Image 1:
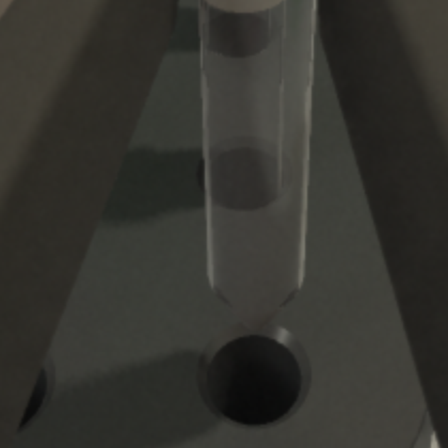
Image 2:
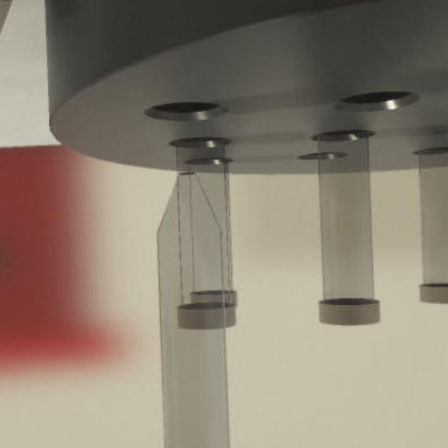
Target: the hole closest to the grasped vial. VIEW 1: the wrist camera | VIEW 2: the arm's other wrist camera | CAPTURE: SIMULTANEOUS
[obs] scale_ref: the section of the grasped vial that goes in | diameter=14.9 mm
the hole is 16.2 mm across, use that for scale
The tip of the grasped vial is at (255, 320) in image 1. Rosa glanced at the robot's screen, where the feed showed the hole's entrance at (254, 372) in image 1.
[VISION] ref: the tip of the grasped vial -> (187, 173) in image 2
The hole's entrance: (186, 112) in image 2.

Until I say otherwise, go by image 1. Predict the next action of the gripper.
Swing the grasped vial's back end 2° away from the camera, pivoting on its tip. Then push it straight in.
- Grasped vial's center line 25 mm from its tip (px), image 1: (256, 221)
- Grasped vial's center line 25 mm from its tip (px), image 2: (191, 282)
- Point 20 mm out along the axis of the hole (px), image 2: (189, 198)
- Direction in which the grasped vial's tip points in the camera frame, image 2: [-0.04, -1.00, 0.03]
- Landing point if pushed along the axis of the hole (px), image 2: (185, 112)
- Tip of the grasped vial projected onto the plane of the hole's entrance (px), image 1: (255, 372)

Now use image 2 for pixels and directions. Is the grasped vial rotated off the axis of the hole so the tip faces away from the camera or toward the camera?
Away

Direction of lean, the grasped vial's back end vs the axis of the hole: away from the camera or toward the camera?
Toward
